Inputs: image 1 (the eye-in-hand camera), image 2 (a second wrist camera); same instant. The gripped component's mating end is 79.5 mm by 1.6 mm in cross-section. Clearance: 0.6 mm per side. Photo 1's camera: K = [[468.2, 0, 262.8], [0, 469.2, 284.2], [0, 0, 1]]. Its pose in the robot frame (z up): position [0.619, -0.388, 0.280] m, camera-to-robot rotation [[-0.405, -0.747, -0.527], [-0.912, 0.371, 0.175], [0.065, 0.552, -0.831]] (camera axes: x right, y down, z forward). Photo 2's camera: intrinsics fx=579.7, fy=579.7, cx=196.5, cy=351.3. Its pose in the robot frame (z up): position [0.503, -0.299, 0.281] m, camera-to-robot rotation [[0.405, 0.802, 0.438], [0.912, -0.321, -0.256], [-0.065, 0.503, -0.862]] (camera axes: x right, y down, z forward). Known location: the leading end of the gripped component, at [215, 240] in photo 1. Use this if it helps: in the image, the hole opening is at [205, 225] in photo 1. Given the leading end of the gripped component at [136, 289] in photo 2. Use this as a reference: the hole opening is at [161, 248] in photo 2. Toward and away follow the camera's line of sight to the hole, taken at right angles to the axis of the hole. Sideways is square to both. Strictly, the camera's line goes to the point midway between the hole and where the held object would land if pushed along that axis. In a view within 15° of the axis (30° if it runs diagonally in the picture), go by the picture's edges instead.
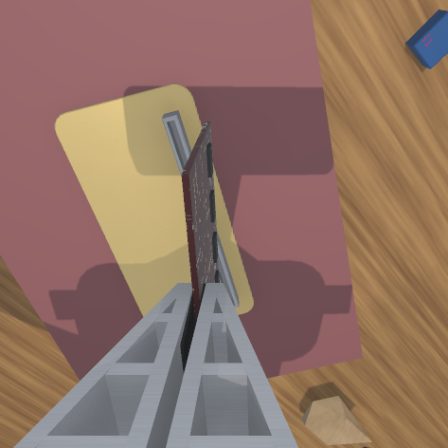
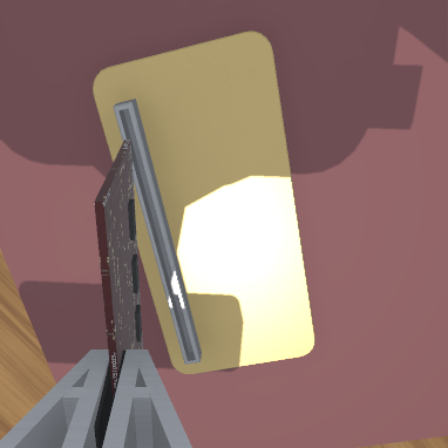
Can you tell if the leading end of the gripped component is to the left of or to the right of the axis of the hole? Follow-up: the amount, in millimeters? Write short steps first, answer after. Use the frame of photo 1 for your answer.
Leading end at [215, 240], hole at [205, 225]
Gap along the axis ≈ 20.6 mm
Pushed straight in, it lands at [216, 214]
Its miss has a component of 10.4 px right
Scale that way ≈ 2.62 px/mm
Offset = 10.4 / 2.62 = 4.0 mm
Answer: 4.0 mm right
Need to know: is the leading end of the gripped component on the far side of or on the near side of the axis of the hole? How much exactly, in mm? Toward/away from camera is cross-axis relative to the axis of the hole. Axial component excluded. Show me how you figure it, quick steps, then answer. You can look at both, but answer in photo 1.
Photo 1: leading end at [215, 240], hole at [205, 225]
Photo 2: leading end at [136, 289], hole at [161, 248]
Let g be the gap along the axis, d the offset away from photo 1's camera, and s the offset to the right in photo 1
s ≈ 4.0 mm
In photo 1 it looks 4.8 mm out along the axis: 0.44 g + 0.9 d - 0.02 s = 4.8
In photo 2 it looks 12.7 mm out along the axis: 0.37 g - 0.91 d + 0.2 s = 12.7
Solving: g = 20.7 mm, d = -4.7 mm
Answer: 4.7 mm to the near side
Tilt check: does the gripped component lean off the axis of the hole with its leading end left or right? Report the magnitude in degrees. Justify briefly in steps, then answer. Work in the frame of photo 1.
Leading end at [215, 240]
20 mm back along its center line: [209, 269]
If it were straight, that would be at [213, 270]
The difference has a component of 4.4 px left
At about 3.25 px/mm, that's 4.4 / 3.25 = 1.4 mm
Its tail end leans asin(1.4 / 20) = 4° that way, so its leading end points right
Answer: 4° right
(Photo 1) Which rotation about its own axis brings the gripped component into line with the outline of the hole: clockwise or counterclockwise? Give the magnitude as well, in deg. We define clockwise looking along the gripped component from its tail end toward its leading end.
13° counterclockwise
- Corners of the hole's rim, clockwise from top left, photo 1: [167, 124], [175, 122], [235, 304], [228, 305]
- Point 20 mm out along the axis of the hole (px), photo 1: [203, 250]
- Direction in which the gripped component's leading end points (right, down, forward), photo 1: [0.00, -0.53, 0.85]
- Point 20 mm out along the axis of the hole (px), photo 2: [152, 274]
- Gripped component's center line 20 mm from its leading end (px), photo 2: [129, 324]
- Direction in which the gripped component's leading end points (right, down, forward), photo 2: [0.00, -0.53, 0.85]
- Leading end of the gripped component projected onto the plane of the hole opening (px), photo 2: [147, 261]
